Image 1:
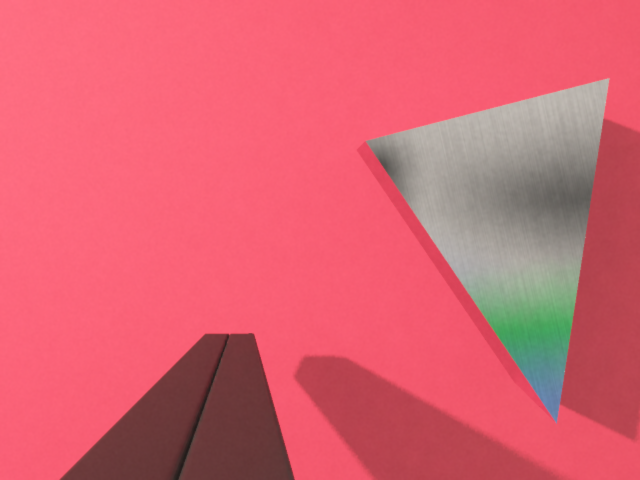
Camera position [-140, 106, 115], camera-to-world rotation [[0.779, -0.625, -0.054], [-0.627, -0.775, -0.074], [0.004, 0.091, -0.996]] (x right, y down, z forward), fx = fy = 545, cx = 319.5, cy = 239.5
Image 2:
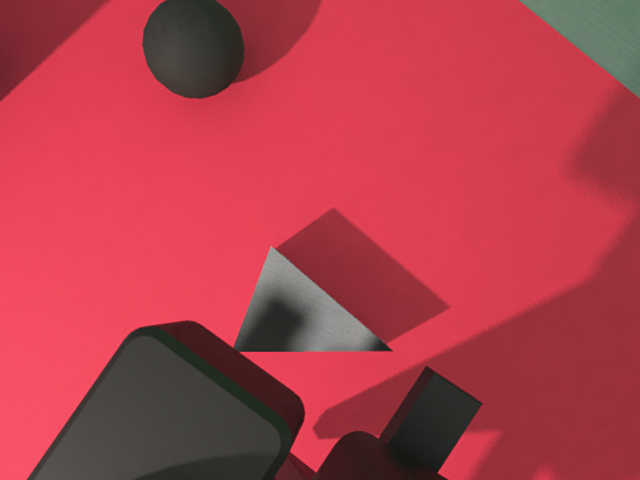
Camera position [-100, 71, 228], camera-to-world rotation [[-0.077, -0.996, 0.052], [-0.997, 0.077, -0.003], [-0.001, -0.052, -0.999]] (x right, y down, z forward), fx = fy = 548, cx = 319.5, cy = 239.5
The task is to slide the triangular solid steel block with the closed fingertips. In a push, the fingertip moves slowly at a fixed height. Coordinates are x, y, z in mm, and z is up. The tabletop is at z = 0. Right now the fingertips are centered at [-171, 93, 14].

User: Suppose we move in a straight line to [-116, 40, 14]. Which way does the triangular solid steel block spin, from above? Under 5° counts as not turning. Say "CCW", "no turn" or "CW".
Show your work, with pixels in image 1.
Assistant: The push goes from [230, 343] to [633, 381].
In image 1, it goes mostly right.
The center of mass is at [491, 215]. Projected to the push's height, it's at [497, 216].
The push's line passes below the center of mass.
Pushing right, below the center of mass, turns it counterclockwise.
Answer: CCW
